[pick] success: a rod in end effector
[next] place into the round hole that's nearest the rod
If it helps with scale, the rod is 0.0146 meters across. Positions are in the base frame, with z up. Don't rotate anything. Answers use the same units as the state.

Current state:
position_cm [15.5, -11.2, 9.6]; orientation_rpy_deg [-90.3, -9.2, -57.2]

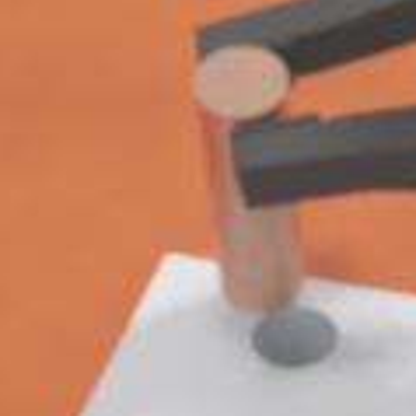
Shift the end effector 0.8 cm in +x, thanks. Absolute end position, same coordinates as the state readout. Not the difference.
[16.3, -11.2, 9.6]
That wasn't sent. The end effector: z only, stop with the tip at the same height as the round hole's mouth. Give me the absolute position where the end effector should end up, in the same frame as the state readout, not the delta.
[15.5, -11.2, 8.6]
